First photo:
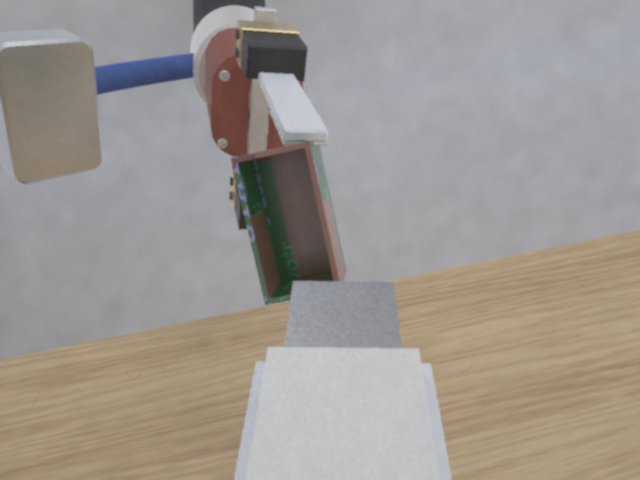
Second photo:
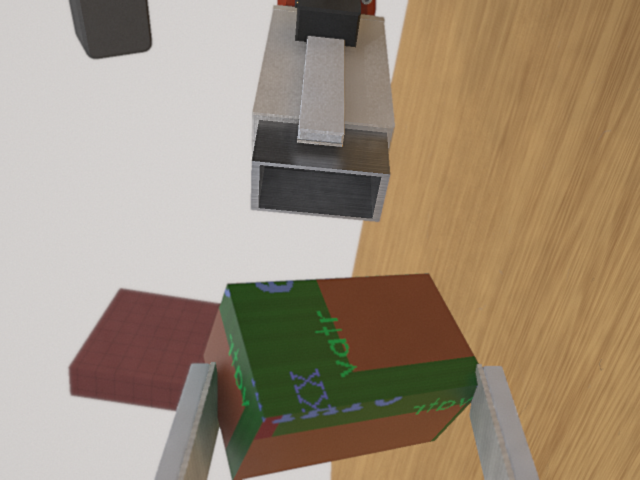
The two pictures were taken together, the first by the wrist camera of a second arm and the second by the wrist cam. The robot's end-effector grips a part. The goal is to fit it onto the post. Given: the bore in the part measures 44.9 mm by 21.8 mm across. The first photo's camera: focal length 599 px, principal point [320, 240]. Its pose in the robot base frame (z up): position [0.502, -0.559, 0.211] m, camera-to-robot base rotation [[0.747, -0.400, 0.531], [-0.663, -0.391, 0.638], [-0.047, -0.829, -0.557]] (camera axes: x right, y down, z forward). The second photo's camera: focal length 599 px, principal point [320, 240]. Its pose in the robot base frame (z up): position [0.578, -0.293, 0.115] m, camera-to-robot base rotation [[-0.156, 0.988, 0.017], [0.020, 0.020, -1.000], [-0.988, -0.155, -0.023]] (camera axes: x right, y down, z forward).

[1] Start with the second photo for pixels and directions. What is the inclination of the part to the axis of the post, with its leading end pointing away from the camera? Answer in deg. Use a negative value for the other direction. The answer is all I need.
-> -5
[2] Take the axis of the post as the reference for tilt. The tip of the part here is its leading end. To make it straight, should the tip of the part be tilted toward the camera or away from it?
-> The tip should be tilted 5° away from the camera.
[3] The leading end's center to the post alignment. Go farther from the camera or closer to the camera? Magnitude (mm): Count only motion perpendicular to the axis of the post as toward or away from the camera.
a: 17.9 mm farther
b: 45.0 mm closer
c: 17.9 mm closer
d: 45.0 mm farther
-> a
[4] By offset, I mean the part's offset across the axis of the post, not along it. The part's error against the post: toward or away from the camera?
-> Toward
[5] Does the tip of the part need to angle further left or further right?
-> Further right
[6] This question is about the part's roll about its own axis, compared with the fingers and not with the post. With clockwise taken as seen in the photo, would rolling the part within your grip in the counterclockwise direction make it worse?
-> No
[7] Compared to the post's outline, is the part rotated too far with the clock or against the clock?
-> with
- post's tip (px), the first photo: [342, 362]
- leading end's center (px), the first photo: [286, 225]
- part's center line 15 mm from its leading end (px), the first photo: [293, 218]
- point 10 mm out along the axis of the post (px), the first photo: [343, 333]
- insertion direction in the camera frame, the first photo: [-0.04, 0.51, -0.86]
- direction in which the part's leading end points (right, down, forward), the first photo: [-0.10, 0.17, -0.98]
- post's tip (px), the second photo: [318, 192]
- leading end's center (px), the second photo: [317, 312]
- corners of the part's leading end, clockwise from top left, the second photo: [226, 282], [428, 272], [386, 335], [203, 354]
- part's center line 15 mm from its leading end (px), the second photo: [339, 369]
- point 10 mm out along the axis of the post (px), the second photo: [317, 213]
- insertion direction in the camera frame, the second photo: [0.03, -0.70, 0.71]
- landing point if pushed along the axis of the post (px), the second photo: [324, 147]
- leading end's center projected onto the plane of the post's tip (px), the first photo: [262, 362]
